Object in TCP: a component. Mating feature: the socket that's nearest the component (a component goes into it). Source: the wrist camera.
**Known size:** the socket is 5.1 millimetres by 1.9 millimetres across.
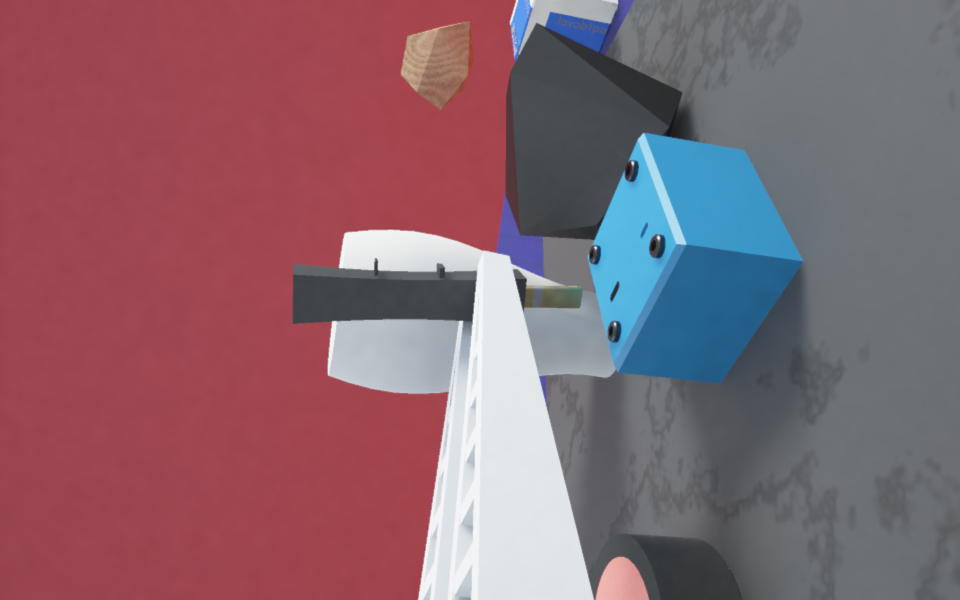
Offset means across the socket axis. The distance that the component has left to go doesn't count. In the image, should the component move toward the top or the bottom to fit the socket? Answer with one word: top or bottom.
top
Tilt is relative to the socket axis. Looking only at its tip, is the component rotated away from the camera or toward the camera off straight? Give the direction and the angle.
Away from the camera, 1.6°
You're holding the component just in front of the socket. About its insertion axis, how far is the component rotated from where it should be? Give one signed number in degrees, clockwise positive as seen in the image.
-27.0°
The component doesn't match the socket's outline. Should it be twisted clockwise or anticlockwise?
clockwise
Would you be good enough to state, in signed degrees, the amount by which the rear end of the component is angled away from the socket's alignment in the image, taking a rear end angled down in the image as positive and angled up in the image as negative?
+6.1°
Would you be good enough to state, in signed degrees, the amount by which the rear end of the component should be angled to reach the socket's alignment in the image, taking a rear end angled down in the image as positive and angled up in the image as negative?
-6.1°
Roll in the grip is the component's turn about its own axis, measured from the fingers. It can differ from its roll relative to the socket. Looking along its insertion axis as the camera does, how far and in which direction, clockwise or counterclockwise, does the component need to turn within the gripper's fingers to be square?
It needs to turn 27.5° clockwise in the fingers.
